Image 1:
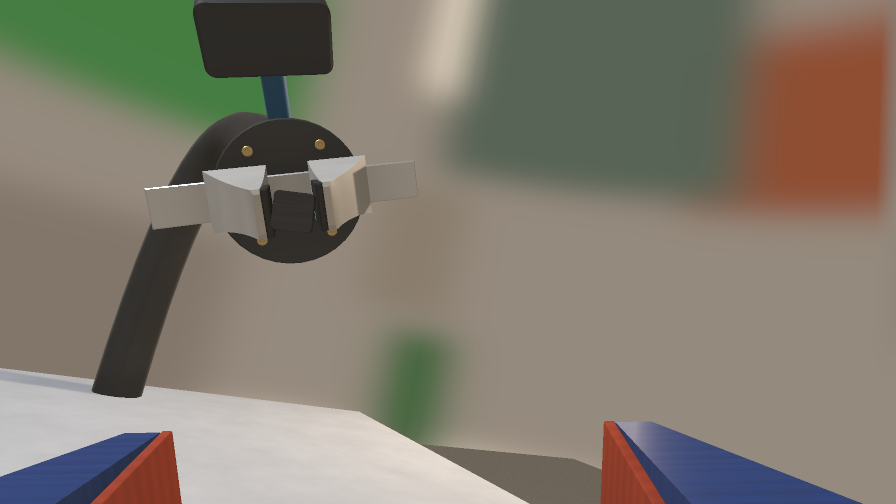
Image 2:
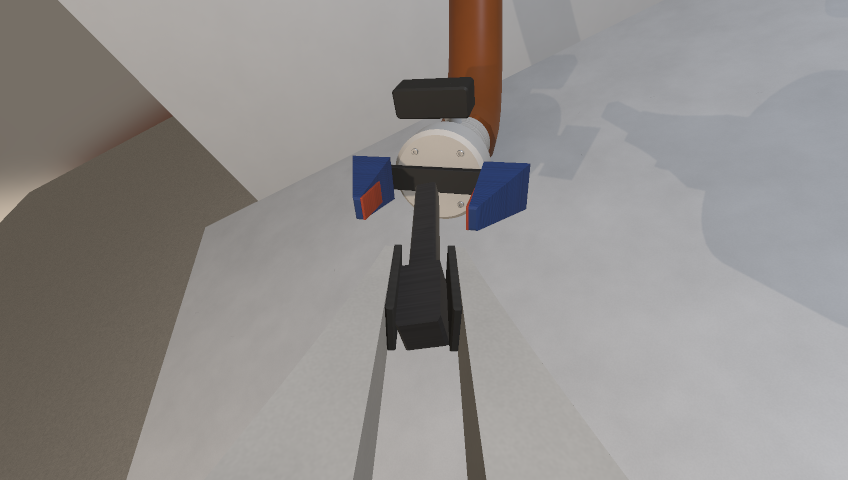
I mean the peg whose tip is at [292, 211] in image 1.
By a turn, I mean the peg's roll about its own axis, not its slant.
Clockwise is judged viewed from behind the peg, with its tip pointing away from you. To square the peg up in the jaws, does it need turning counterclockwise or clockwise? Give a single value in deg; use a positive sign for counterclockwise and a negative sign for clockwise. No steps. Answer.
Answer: -14
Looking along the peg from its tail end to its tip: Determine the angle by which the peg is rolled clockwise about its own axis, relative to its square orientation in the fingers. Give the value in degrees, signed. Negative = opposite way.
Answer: -14
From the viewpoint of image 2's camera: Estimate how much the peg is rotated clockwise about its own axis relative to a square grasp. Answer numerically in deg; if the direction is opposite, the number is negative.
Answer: -14
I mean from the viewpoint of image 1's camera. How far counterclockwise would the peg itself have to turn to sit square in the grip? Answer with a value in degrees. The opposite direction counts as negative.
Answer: 14
